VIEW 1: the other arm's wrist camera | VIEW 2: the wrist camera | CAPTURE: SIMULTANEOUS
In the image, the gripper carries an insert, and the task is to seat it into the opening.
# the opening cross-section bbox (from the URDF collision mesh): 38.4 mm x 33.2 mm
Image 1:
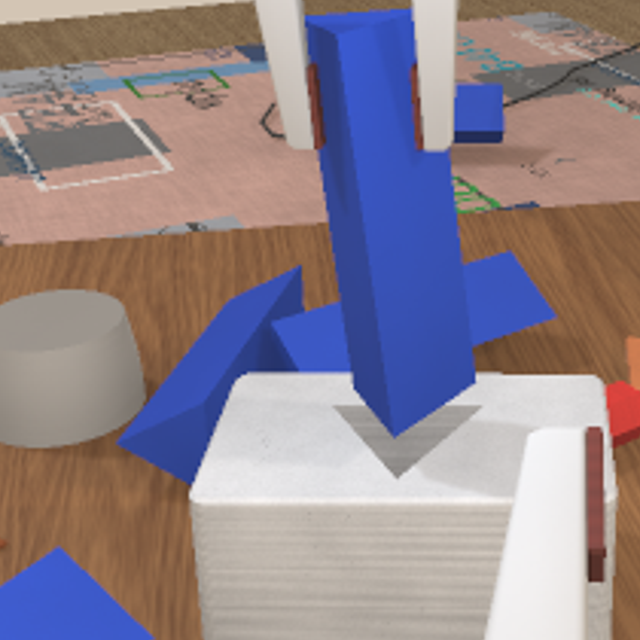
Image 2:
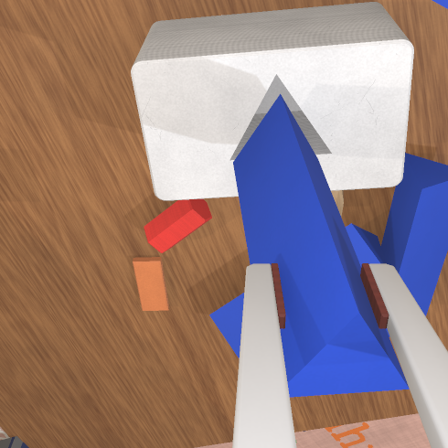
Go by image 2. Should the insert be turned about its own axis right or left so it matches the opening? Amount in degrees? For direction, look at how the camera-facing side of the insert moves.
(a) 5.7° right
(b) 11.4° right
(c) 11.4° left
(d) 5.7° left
d
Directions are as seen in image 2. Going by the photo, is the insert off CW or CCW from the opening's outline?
It's off 5.7° CW.
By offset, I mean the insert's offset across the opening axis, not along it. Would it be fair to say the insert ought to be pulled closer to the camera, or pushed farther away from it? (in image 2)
pushed
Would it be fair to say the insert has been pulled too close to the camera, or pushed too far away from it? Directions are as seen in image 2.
pulled
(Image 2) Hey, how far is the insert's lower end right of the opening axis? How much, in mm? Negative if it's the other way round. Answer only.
-1.0
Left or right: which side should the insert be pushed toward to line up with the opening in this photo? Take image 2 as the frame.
right
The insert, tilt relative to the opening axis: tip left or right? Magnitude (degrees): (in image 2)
5.9° left
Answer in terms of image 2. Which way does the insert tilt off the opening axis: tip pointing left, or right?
Left
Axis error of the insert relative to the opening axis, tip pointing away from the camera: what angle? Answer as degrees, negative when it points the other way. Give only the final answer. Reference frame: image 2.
-4.0
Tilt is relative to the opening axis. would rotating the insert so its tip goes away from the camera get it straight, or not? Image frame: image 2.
yes
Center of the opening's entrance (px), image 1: [404, 428]
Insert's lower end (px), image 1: [408, 402]
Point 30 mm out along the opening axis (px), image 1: [401, 319]
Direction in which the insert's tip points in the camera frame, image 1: [0.08, 0.94, 0.32]
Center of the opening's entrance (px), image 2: [279, 130]
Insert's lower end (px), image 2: [277, 139]
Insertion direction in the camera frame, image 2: [0.04, -0.53, 0.85]
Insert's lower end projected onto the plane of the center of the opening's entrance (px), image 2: [276, 129]
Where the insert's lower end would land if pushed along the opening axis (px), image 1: [408, 430]
